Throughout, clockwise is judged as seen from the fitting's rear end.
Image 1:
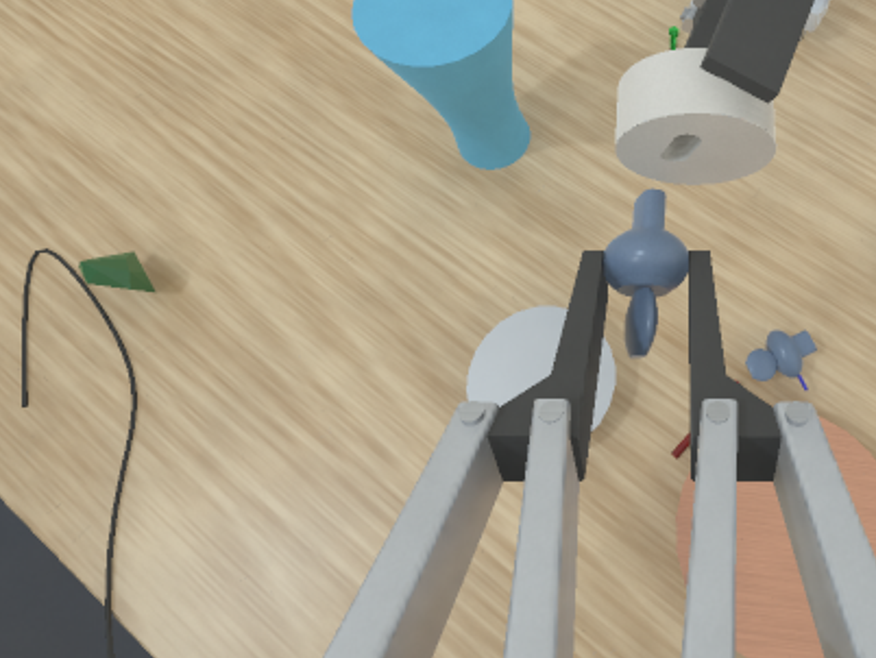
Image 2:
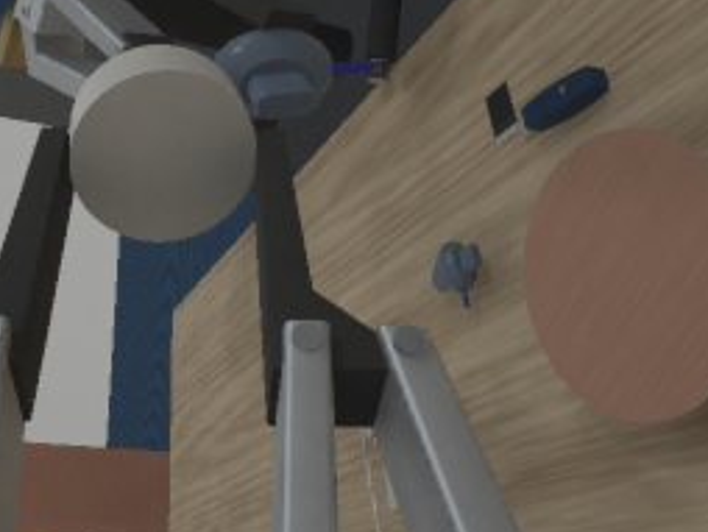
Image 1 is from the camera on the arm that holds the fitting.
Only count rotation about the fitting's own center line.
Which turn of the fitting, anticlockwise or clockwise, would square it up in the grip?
Anticlockwise
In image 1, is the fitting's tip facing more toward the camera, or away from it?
Away
